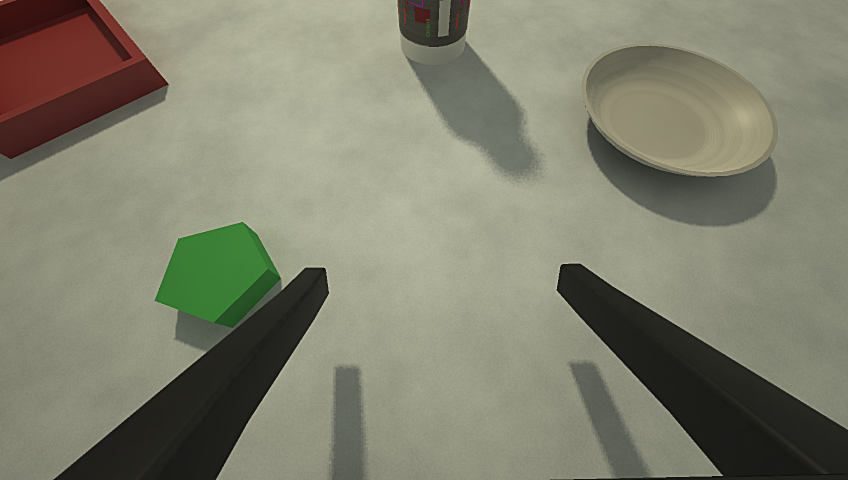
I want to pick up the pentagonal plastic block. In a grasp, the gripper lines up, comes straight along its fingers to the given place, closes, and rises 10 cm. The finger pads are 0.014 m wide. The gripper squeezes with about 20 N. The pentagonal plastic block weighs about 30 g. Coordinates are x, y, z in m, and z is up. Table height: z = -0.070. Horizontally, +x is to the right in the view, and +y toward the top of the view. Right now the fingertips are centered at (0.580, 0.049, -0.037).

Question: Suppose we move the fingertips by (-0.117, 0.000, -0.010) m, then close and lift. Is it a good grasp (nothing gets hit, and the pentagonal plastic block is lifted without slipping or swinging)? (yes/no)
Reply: no
